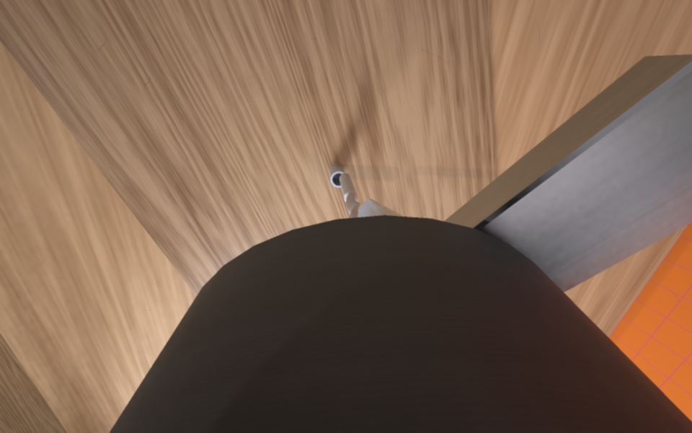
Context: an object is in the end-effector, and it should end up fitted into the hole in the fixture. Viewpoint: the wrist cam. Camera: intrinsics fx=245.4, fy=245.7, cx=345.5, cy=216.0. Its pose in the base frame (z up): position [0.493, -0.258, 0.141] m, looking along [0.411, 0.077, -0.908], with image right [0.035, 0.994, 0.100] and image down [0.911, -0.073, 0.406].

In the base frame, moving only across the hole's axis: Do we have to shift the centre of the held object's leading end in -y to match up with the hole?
Yes
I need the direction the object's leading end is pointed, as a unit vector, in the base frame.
[-0.03, 0.01, -1.00]
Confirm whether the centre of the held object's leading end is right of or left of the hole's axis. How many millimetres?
3.9 mm right
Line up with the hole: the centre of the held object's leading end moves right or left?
Left
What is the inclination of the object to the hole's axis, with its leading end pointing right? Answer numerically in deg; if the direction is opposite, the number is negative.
+1
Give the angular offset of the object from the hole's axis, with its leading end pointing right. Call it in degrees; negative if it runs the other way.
+1
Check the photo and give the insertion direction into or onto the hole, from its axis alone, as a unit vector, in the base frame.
[0.00, 0.00, -1.00]
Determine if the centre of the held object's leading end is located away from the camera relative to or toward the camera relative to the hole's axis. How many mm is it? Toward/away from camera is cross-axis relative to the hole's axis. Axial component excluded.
1.9 mm toward
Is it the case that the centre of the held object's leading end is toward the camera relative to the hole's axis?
Yes
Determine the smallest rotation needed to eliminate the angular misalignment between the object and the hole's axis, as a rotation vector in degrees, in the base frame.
[0, -2, 0]
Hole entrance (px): x=338, y=179
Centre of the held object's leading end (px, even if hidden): x=344, y=178
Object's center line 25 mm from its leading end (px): x=349, y=192
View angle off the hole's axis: 16°
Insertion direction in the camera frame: [-0.10, -0.41, 0.91]
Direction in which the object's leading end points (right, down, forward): [-0.10, -0.43, 0.90]
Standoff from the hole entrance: 7.5 mm
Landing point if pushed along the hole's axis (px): x=343, y=174
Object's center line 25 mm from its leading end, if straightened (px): x=349, y=190
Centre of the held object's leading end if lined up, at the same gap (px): x=339, y=182
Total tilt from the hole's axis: 2°
